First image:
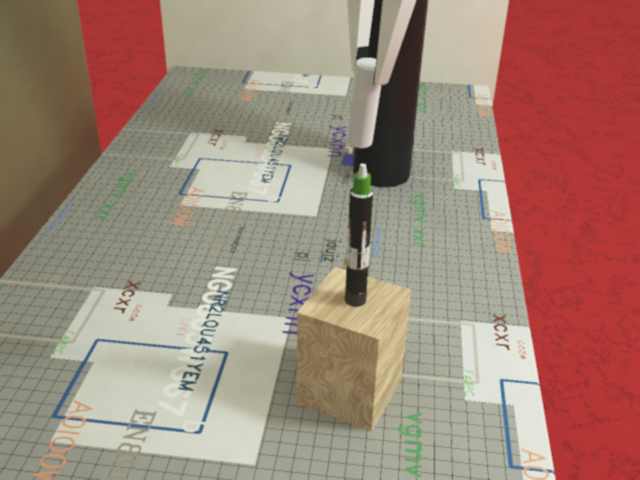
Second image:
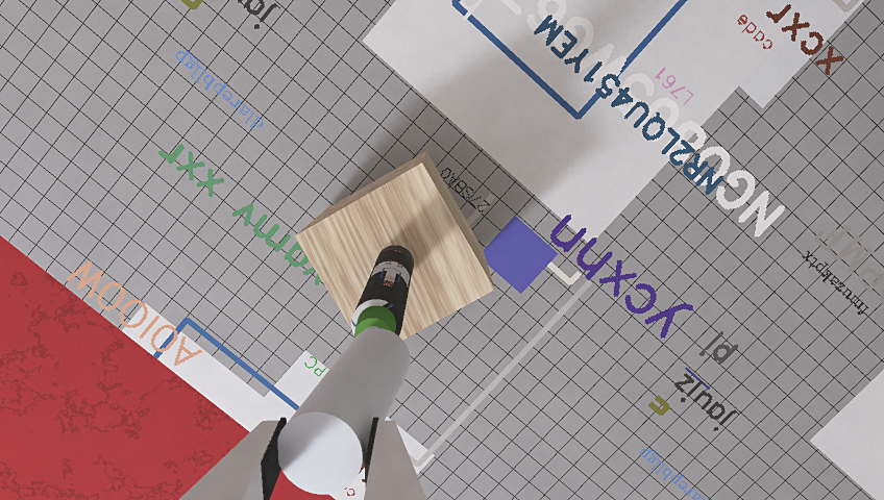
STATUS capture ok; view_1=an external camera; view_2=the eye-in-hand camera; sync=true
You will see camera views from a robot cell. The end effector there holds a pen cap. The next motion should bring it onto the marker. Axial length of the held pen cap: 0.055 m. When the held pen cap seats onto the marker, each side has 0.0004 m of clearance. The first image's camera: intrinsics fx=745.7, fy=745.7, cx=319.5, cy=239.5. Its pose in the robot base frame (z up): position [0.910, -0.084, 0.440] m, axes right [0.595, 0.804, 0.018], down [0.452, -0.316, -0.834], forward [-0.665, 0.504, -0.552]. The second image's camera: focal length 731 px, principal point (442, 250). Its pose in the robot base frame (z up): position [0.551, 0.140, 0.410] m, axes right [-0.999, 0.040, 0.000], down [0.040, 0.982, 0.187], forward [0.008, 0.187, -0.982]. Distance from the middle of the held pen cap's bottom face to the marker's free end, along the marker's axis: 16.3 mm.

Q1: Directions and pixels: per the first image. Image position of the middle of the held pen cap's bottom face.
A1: (359, 141)
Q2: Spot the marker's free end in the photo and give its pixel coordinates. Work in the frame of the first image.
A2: (363, 165)
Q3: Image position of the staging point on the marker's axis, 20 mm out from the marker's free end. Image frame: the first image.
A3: (364, 137)
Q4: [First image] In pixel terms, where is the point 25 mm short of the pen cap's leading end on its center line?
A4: (363, 107)
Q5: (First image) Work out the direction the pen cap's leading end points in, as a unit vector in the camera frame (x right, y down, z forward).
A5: [-0.09, 0.77, 0.63]
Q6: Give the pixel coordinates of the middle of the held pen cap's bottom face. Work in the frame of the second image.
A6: (378, 358)
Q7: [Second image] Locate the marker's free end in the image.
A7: (370, 344)
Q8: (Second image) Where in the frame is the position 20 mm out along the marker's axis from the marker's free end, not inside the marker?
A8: (363, 368)
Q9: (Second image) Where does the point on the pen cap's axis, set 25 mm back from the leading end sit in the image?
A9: (356, 394)
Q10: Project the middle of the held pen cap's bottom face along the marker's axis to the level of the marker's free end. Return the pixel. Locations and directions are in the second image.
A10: (383, 339)
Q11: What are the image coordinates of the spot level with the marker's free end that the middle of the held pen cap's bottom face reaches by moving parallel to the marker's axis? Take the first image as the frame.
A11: (357, 163)
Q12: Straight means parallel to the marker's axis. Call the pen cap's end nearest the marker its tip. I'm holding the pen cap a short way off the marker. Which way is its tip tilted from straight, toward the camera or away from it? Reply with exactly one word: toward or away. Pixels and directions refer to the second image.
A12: toward
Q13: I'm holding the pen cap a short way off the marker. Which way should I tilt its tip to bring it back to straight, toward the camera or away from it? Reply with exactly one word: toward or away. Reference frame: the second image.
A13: away
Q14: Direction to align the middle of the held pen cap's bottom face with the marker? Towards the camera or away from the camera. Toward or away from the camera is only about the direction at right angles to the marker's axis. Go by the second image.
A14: Away
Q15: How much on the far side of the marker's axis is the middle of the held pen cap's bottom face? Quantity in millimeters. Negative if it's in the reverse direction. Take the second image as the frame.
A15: -2.3
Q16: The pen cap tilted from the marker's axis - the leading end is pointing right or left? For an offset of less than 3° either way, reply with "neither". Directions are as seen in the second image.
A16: Right
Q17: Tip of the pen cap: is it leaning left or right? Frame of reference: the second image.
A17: Right.
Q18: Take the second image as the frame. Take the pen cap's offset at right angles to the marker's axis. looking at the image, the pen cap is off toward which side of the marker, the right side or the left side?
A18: the right side
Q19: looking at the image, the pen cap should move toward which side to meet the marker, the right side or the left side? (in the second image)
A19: the left side
